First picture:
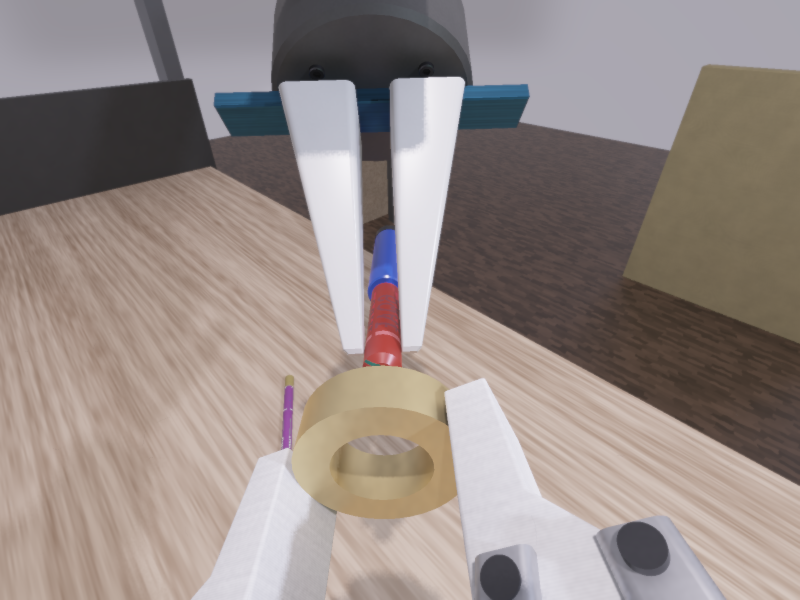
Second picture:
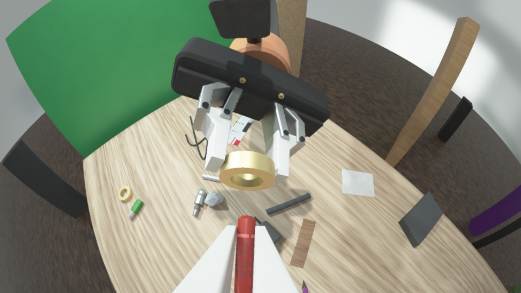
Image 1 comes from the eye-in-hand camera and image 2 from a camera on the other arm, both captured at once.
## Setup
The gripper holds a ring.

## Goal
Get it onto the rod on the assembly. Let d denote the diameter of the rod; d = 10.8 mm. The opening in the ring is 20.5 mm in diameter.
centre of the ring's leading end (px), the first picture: (383, 425)
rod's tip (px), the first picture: (381, 373)
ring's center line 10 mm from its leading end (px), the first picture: (382, 466)
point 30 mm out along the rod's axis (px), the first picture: (377, 464)
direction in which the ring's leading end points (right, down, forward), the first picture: [0.00, -0.54, 0.84]
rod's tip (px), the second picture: (247, 216)
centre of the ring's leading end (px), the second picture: (246, 180)
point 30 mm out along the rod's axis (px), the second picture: (249, 170)
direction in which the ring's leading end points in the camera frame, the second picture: [-0.04, 0.83, -0.56]
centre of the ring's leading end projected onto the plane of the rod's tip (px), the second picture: (244, 215)
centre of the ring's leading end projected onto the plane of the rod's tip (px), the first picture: (386, 365)
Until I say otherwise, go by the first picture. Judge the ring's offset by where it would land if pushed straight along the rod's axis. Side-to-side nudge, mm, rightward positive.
-1.1 mm
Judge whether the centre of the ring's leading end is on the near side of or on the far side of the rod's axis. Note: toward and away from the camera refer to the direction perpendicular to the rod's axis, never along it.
near side
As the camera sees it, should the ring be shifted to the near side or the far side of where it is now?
the far side
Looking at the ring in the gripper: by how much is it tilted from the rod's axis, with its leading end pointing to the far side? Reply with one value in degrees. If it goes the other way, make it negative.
-5
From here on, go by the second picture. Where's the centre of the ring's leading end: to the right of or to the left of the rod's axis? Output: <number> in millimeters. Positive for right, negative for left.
-1.4
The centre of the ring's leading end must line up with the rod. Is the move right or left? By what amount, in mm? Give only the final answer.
right, 1.4 mm
